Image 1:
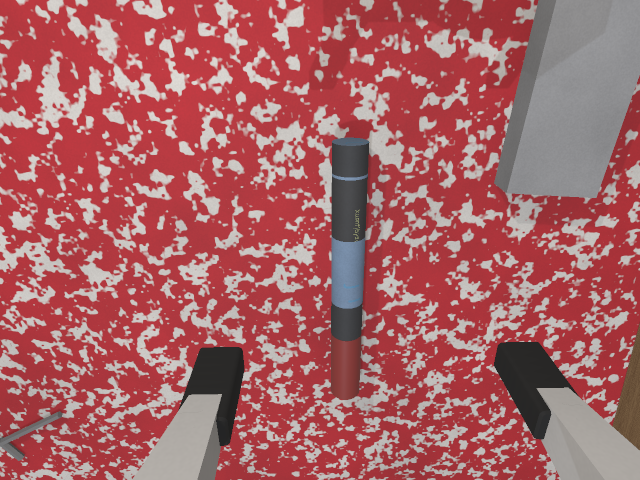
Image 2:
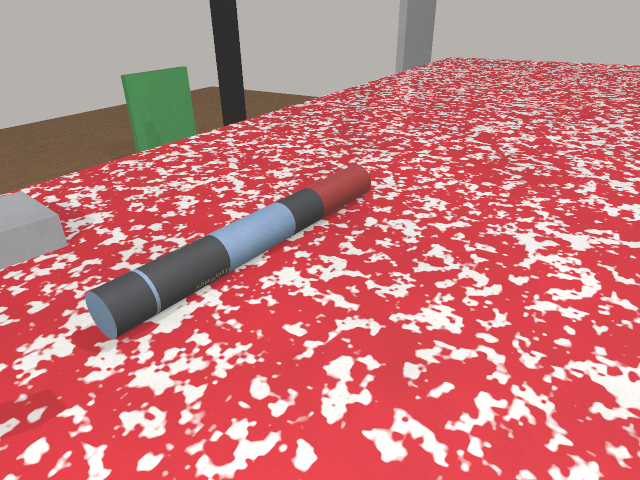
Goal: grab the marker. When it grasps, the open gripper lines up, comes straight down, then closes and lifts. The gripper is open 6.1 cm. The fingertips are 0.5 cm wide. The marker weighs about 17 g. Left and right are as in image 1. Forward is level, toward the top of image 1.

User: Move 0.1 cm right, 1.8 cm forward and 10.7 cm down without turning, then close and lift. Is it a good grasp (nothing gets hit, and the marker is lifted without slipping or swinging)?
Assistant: Yes
